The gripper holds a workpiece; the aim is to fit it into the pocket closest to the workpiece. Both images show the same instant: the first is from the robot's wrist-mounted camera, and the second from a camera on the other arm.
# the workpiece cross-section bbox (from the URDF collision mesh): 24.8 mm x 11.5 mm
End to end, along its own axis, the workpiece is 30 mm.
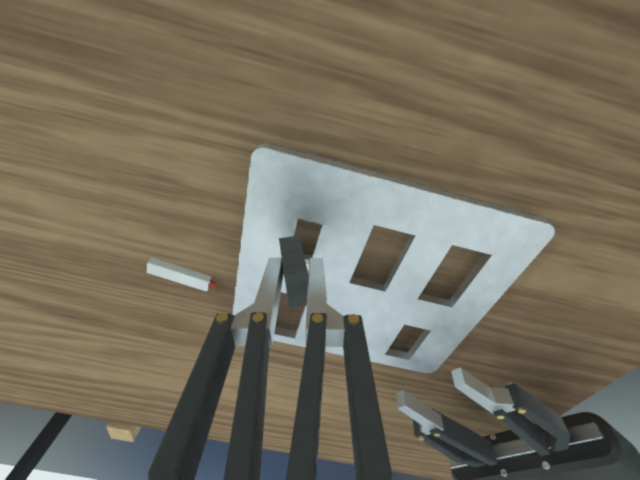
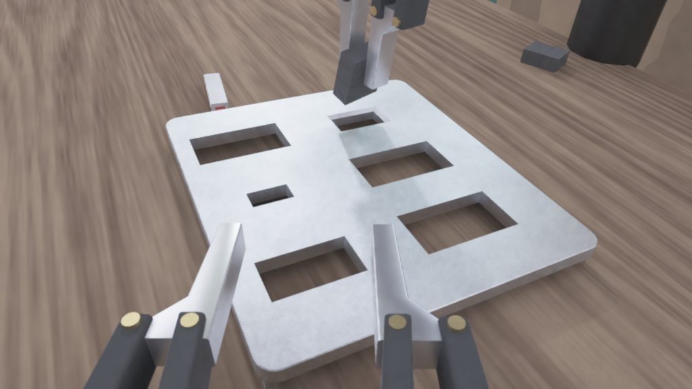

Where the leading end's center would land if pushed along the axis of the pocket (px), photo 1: [294, 239]
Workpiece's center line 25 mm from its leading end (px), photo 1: [296, 284]
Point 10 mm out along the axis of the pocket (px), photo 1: [303, 252]
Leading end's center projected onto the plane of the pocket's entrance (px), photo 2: [353, 113]
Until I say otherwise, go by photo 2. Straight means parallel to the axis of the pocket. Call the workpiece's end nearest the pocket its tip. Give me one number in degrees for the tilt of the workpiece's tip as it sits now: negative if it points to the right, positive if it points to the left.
+7.9°
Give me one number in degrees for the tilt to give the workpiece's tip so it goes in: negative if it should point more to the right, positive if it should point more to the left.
-7.9°
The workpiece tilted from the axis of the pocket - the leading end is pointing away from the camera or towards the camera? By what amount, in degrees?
Away, 14.3°
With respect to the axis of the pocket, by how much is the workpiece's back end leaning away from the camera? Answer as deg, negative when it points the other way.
-14.3
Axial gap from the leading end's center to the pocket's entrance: 13.7 mm
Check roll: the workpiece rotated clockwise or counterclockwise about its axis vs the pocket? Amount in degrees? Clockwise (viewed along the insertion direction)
Counterclockwise, 15.6°
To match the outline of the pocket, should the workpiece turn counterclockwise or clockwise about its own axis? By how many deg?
Clockwise, 15.6°
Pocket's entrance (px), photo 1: [304, 242]
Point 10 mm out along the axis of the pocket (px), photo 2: [359, 103]
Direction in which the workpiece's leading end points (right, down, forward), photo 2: [-0.17, 0.59, 0.79]
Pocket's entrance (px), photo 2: [358, 118]
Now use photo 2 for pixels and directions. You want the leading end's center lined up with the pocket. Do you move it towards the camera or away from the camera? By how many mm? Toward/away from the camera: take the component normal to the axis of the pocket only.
Towards, 6.1 mm
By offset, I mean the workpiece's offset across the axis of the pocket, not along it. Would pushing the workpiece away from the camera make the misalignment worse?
Yes
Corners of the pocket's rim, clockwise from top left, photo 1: [297, 220], [322, 226], [311, 262], [288, 256]
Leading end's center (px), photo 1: [290, 253]
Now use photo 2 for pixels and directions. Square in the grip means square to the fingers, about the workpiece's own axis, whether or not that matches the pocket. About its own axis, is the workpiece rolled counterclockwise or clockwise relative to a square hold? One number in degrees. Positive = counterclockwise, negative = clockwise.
+1.4
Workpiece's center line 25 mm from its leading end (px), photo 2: [363, 57]
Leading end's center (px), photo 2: [354, 92]
